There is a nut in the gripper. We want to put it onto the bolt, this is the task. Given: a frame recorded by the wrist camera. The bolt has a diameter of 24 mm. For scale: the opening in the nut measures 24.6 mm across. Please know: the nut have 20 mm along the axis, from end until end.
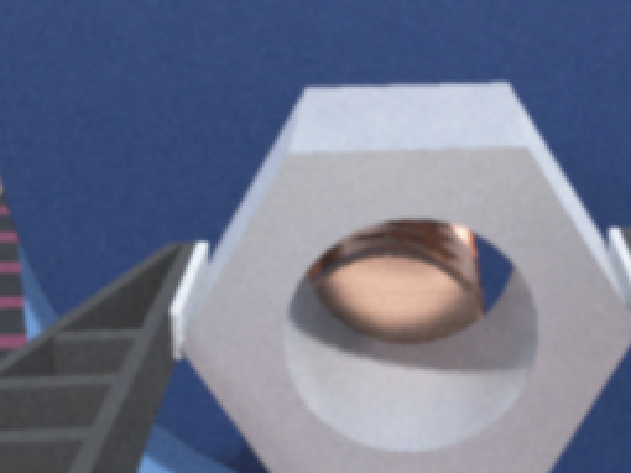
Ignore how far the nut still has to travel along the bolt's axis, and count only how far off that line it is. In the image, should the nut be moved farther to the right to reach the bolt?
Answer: No

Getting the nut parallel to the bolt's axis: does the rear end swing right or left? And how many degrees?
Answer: 0°

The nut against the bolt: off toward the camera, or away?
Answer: toward the camera

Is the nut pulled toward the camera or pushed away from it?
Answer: pulled
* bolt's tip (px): (388, 343)
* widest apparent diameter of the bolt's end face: 187 px
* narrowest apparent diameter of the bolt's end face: 169 px
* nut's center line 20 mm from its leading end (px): (412, 335)
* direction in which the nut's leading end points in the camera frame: [-0.06, -0.21, 0.98]
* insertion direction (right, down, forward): [-0.06, -0.21, 0.98]

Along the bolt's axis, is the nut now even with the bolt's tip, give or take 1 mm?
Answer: yes
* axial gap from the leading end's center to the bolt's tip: 0.1 mm
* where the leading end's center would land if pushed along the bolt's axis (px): (410, 245)
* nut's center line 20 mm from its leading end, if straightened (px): (412, 335)
